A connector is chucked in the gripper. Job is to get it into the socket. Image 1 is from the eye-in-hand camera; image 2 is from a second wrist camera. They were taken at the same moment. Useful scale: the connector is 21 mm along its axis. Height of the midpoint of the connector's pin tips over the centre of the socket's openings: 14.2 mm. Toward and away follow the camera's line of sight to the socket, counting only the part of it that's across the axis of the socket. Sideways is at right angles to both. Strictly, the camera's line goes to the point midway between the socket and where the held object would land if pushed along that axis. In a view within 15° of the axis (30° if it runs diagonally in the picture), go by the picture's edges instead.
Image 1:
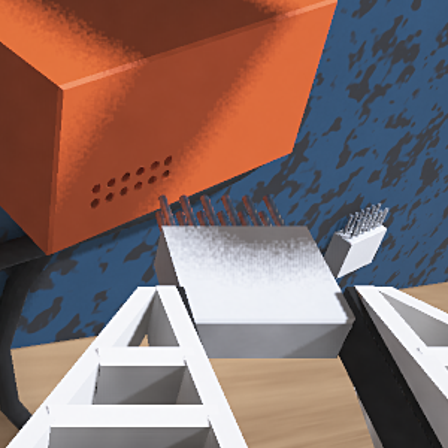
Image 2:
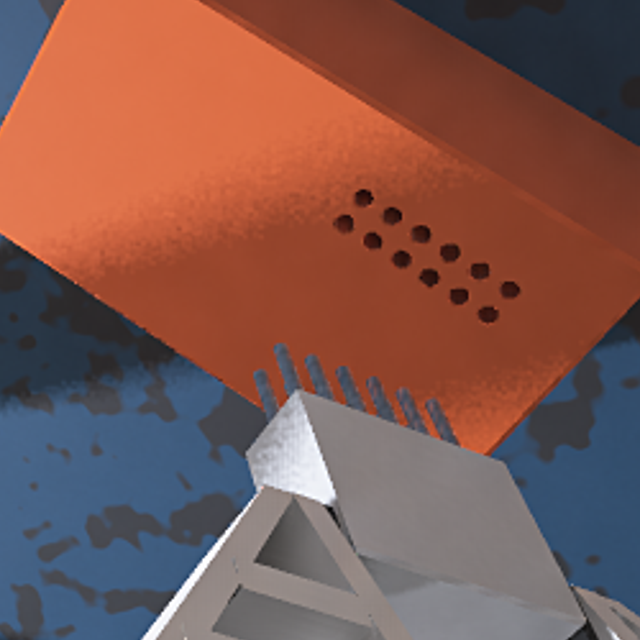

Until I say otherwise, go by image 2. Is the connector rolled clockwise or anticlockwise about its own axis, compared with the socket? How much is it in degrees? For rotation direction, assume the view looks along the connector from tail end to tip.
1° clockwise
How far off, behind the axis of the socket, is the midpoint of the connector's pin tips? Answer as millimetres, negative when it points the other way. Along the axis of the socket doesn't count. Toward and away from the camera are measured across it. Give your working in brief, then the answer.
Image 2: tip at [347, 389], socket at [425, 256]
Image 1: tip at [212, 206], socket at [132, 181]
Let g be the gap along the axis, d the offset away from image 2's camera, and s the offset to the right in image 2
s ≈ -1.3 mm
In image 2 it looks 10.5 mm out along the axis: 0.36 g + 0.93 d + 0.02 s = 10.5
In image 1 it looks 9.2 mm out along the axis: 0.82 g - 0.5 d - 0.28 s = 9.2
Solving: g = 14.3 mm, d = 5.8 mm
So: 5.8
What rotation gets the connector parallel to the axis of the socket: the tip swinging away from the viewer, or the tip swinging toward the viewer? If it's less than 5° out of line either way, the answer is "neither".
Away
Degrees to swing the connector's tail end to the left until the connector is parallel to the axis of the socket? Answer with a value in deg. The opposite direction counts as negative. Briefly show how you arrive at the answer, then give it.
Tip at [347, 389]
20 mm back along its center line: [437, 609]
If it were straight, that would be at [280, 534]
The difference has a component of 176.7 px to the right
At about 18.38 px/mm, that's 176.7 / 18.38 = 9.6 mm
Its tail end leans asin(9.6 / 20) = 29° that way, so its tip points to the left
So: 29
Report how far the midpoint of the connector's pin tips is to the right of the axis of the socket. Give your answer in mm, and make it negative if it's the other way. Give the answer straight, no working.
-1.3
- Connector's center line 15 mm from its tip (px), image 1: [249, 297]
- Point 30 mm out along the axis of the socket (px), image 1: [304, 323]
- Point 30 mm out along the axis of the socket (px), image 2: [351, 432]
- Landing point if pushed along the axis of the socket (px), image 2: [381, 313]
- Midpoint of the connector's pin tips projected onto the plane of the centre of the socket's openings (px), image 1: [137, 147]
